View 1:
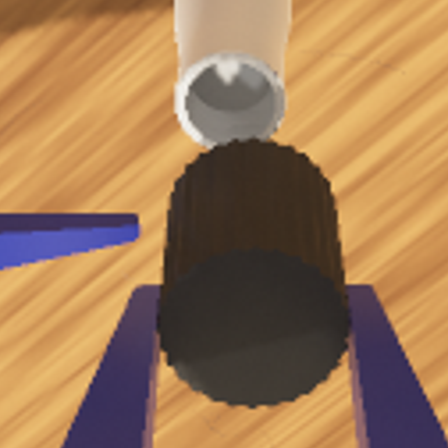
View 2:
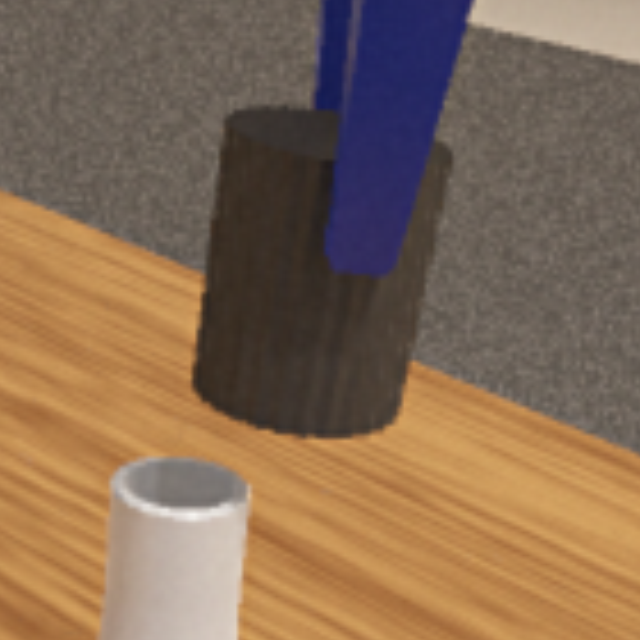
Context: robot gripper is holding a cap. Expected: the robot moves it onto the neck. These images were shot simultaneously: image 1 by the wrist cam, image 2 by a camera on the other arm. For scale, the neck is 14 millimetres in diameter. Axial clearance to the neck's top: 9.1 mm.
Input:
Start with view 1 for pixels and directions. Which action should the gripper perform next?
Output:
Tilt the cap's back end 2° toward the viewer, pivoting on its leading end. Shift the cap 2.7 mm to the left and 10.6 mm toward the viewer. Then push it straight on.
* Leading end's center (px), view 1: (252, 212)
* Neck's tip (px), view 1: (230, 103)
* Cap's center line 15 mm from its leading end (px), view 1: (253, 279)
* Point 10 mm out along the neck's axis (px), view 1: (230, 137)
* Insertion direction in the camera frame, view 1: [0.00, -0.38, 0.93]
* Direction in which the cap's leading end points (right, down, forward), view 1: [0.00, -0.42, 0.91]
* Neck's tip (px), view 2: (180, 484)
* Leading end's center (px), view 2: (295, 395)
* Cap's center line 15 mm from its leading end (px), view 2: (320, 243)
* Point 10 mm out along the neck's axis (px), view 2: (188, 389)
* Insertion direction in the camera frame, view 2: [-0.09, 0.84, 0.54]
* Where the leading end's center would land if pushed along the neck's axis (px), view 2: (284, 480)
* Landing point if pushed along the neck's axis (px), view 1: (251, 179)
